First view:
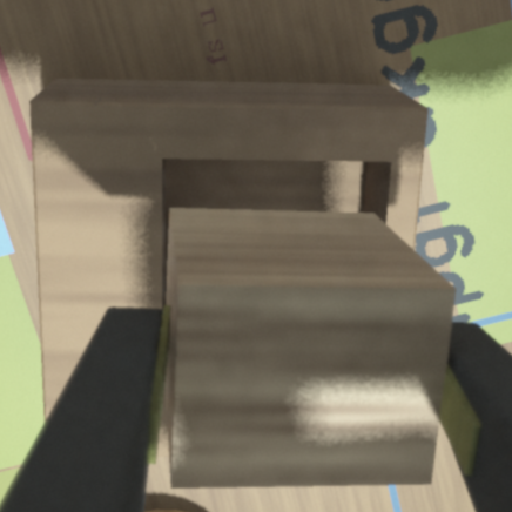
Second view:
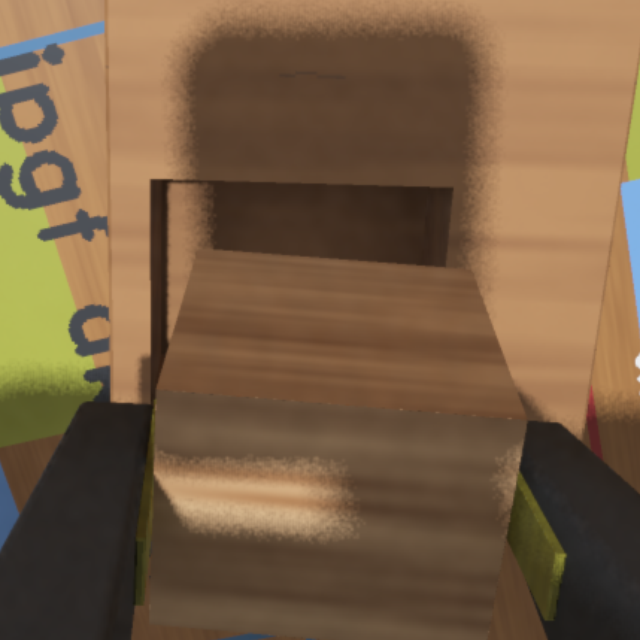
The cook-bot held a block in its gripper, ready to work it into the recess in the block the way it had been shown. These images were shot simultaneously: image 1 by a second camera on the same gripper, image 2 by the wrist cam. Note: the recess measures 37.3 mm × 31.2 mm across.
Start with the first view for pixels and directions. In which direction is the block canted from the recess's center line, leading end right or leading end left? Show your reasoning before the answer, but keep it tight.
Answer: Leading end at (267, 288)
30 mm back along its center line: (308, 381)
If it were straight, that would be at (293, 392)
The difference has a component of 17.8 px right
At about 8.99 px/mm, that's 17.8 / 8.99 = 2.0 mm
Its tail end leans asin(2.0 / 30) = 4° that way, so its leading end points left
=> left
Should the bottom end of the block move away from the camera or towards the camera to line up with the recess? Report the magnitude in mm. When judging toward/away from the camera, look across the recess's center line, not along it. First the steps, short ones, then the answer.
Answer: The first view: leading end at (267, 288), recess at (274, 251)
The second view: leading end at (324, 356), recess at (296, 301)
Let g be the gap along the axis, d the offset away from the first view's camera, and s the offset to the right in the first view
s ≈ -2.4 mm
In the first view it looks 5.0 mm out along the axis: 0.36 g + 0.93 d + 0.02 s = 5.0
In the second view it looks 6.5 mm out along the axis: 0.36 g - 0.92 d + 0.13 s = 6.5
Solving: g = 16.5 mm, d = -1.0 mm
=> 1.0 mm away
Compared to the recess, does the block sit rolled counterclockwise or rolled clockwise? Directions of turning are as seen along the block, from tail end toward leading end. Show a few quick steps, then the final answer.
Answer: Across its leading end, its midline runs from (166, 286) to (366, 289)
Matched to the recess, that would run from (166, 289) to (366, 286)
So it's rolled about 2° clockwise
=> clockwise
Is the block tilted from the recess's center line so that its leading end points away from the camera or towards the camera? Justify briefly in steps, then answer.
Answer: Leading end at (267, 288)
30 mm back along its center line: (308, 381)
If it were straight, that would be at (293, 392)
The difference has a component of 6.9 px towards the camera
At about 7.97 px/mm, that's 6.9 / 7.97 = 0.9 mm
Its tail end leans asin(0.9 / 30) = 2° that way, so its leading end points away from the camera
=> away
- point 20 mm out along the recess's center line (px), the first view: (288, 299)
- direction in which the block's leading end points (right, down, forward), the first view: [-0.11, -0.24, 0.96]
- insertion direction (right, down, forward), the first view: [-0.05, -0.28, 0.96]
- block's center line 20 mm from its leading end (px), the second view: (326, 451)
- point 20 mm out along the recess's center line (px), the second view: (303, 367)
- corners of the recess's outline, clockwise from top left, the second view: (150, 178), (453, 187), (431, 415), (150, 407)
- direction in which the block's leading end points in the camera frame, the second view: [0.06, -0.37, 0.93]
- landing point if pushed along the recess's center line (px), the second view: (316, 303)
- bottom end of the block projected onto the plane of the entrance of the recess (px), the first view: (258, 250)
